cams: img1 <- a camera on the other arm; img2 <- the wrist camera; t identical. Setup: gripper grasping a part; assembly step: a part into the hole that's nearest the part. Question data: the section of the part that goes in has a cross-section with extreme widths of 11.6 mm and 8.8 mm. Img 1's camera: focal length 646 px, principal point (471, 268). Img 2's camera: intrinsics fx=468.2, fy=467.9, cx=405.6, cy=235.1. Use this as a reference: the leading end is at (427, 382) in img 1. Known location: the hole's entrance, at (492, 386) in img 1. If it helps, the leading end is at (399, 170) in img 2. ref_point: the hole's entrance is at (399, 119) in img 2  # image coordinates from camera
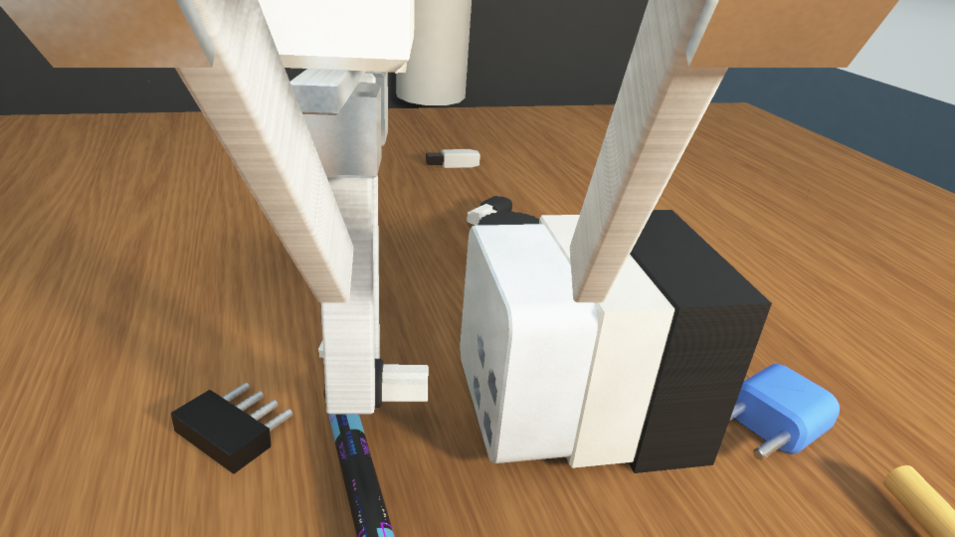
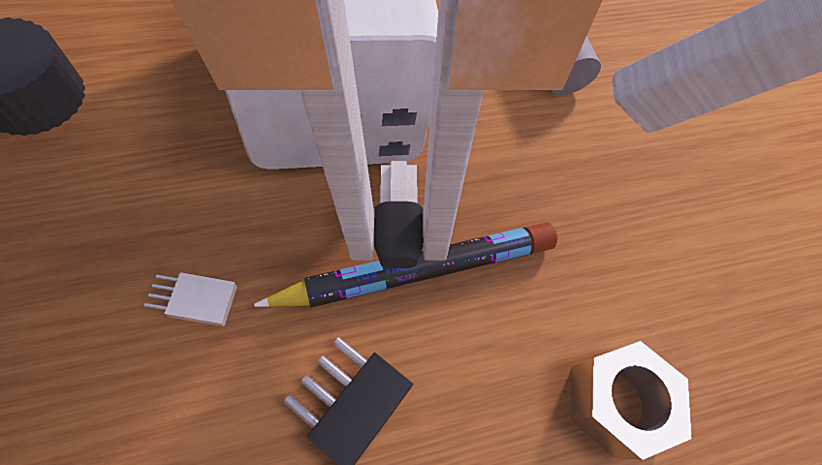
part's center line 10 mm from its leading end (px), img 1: (397, 382)
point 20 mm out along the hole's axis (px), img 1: (433, 391)
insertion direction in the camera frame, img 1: [0.98, -0.03, 0.20]
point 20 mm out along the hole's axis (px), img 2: (406, 167)
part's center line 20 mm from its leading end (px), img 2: (398, 224)
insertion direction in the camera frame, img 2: [-0.13, -0.91, 0.40]
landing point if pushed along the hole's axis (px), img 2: (391, 117)
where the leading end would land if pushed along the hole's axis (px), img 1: (490, 378)

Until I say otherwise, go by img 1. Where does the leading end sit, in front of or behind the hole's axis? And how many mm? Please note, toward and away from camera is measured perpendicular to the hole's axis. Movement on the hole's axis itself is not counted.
1.3 mm behind

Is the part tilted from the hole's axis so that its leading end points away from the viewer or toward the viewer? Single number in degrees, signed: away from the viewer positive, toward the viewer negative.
-6

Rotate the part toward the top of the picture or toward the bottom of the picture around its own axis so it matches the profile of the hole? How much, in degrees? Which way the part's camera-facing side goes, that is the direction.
6° down

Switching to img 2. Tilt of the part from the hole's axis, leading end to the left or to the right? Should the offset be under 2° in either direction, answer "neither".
right
